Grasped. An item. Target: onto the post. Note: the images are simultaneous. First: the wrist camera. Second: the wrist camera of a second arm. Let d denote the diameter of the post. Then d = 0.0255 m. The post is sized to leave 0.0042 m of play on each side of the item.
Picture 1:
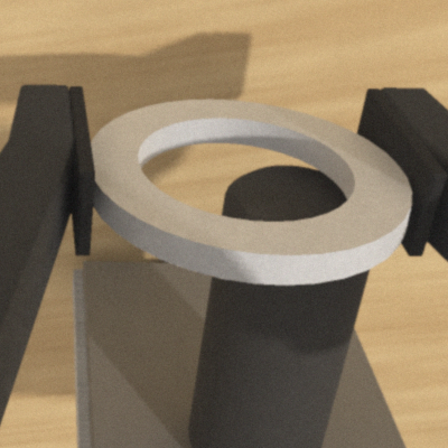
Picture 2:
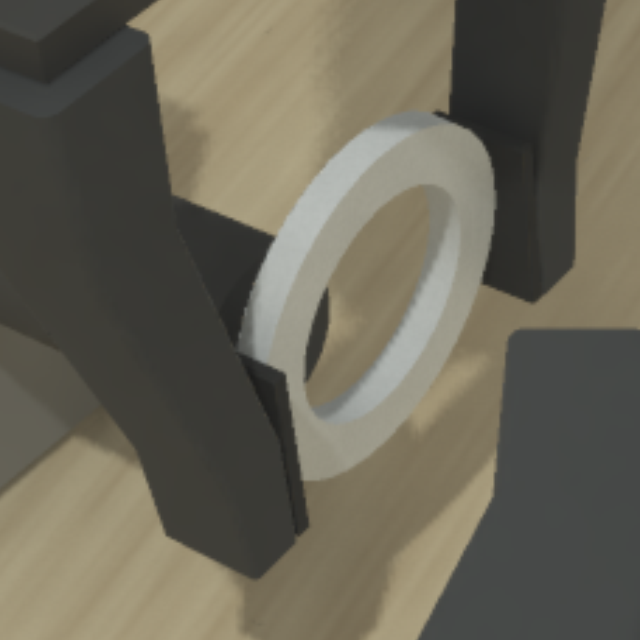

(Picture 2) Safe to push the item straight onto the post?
Not yet. Tilt the item's tail end 3° up in the image and 4° toward the camera, pivoting on its leading end. Move the item 10 mm down in the image and 6 mm toward the camera. Then slide it straight on.
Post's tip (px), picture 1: (302, 201)
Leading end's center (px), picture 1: (240, 191)
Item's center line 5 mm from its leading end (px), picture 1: (243, 164)
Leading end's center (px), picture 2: (353, 289)
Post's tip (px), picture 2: (278, 344)
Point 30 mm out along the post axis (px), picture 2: (469, 427)
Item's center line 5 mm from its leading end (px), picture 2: (384, 305)
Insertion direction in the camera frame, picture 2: [-0.79, -0.33, 0.51]
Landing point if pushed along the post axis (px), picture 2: (331, 281)
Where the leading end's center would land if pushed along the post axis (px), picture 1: (237, 208)
